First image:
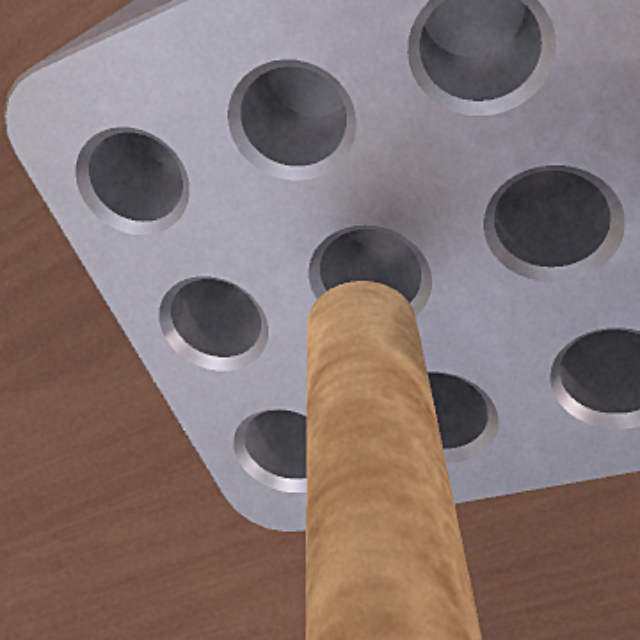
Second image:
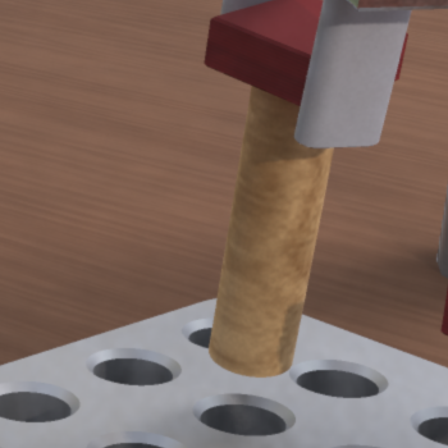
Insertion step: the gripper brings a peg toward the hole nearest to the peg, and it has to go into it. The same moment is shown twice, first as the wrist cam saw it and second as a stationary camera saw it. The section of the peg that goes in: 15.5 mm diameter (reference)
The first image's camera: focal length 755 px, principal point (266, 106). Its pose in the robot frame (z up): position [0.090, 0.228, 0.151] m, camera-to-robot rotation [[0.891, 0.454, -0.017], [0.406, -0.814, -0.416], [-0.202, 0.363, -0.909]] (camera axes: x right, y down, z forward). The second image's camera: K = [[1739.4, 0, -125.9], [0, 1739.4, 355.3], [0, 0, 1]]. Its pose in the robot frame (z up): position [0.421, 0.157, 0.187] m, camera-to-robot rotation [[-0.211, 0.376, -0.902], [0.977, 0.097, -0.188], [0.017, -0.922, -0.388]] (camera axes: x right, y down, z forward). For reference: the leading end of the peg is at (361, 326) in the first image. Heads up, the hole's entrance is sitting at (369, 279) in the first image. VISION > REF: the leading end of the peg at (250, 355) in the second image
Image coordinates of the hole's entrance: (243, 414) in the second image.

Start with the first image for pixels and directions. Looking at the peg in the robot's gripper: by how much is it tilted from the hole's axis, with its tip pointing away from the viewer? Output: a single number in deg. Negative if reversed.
0

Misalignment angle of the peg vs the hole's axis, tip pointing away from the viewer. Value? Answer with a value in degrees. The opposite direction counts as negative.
0
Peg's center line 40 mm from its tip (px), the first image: (389, 607)
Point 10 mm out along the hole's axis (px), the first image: (363, 318)
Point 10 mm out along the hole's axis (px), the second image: (249, 365)

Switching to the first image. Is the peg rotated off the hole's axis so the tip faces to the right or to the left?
Left
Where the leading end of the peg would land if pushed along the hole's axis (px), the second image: (244, 413)
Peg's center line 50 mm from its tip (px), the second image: (294, 106)
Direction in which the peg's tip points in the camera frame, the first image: [0.05, -0.38, 0.92]
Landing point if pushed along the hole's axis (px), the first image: (368, 278)
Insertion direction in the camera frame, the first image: [0.20, -0.36, 0.91]

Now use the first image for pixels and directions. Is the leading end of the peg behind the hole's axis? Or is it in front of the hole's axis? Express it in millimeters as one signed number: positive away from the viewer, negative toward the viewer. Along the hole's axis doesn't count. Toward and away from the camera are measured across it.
-0.1

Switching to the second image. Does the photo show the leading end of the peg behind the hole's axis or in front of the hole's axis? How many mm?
Behind, 0.2 mm

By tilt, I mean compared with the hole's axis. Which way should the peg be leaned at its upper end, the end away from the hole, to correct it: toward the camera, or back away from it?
Back away from it
